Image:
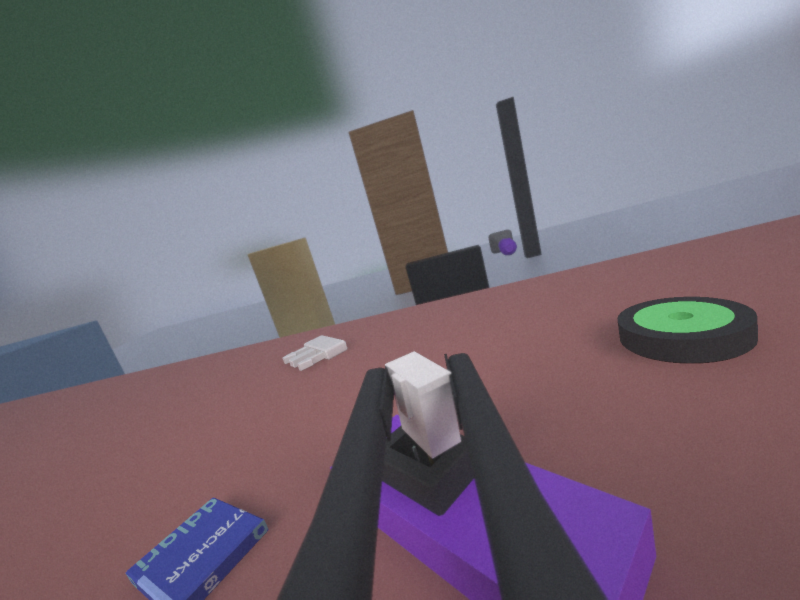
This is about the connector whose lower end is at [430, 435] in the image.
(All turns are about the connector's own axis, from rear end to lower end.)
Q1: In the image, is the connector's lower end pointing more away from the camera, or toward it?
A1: Away
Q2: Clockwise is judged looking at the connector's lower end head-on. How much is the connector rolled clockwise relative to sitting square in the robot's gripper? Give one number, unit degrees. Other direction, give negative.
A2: 30
